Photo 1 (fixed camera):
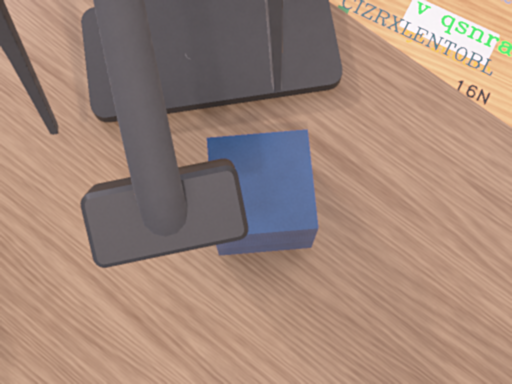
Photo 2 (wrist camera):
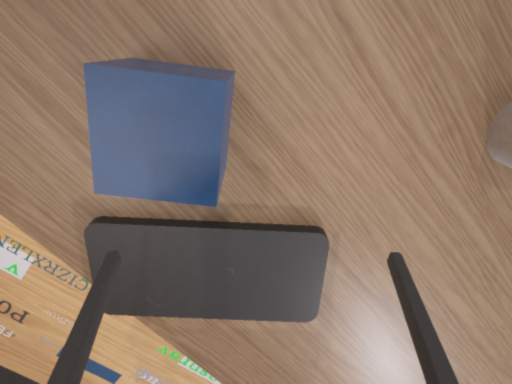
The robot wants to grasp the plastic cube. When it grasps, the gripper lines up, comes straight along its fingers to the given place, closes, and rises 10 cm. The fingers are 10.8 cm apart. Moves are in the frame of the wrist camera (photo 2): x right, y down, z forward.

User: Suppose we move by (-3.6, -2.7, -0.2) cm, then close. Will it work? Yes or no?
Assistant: No
